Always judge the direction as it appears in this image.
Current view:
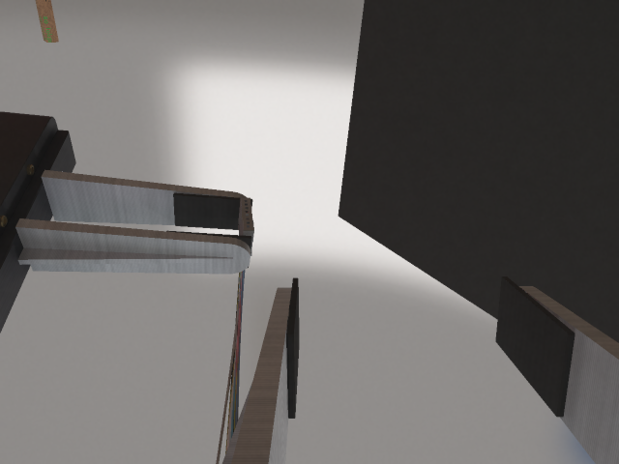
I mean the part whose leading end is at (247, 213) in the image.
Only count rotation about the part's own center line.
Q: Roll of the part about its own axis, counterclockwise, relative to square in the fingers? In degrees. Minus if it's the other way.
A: +5.0
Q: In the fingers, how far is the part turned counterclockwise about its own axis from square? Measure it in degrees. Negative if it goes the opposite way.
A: +5.0
